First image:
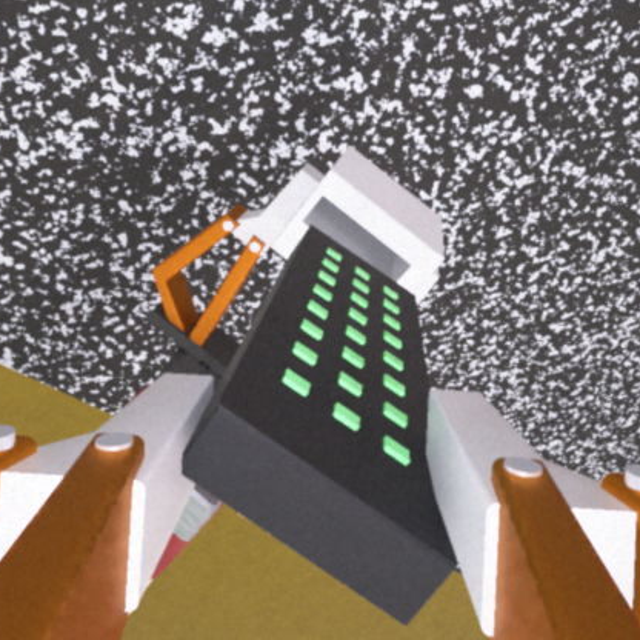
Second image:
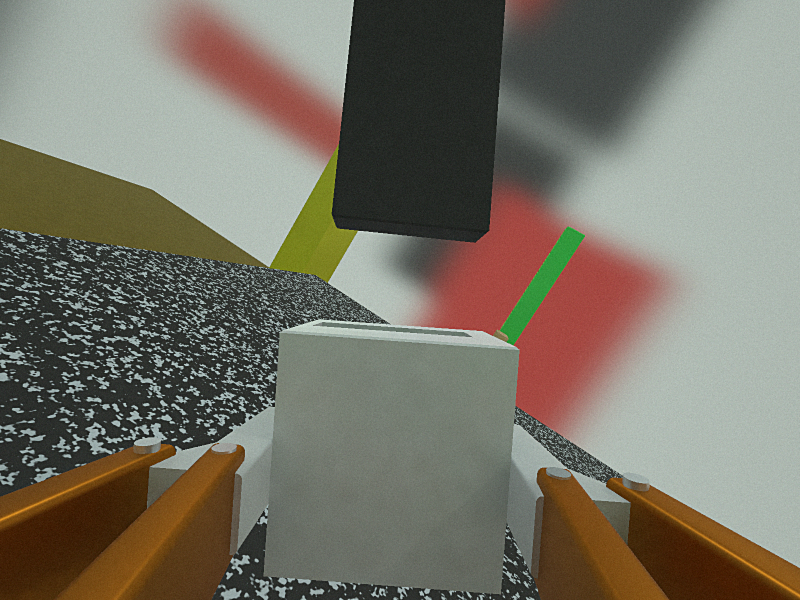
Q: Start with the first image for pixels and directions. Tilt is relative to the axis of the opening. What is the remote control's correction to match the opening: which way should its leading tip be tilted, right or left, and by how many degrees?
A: Right, 3 degrees

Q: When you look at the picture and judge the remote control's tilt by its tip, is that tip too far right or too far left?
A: The tip is too far left.

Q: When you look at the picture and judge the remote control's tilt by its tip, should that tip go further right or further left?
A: The tip should go further right.

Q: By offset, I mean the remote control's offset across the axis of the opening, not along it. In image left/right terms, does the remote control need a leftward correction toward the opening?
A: Yes

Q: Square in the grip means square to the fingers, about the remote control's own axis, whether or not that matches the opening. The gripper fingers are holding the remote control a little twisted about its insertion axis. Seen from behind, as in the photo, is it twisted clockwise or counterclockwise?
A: Clockwise

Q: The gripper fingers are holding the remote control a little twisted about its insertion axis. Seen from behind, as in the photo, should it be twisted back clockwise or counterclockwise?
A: Counterclockwise

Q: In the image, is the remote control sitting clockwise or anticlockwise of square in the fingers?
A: clockwise

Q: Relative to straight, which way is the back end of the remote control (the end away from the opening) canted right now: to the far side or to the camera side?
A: Camera side

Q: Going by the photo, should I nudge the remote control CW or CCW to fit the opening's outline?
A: Nudge it 4° CW.

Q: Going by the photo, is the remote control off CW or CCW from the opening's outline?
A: It's off 4° CCW.
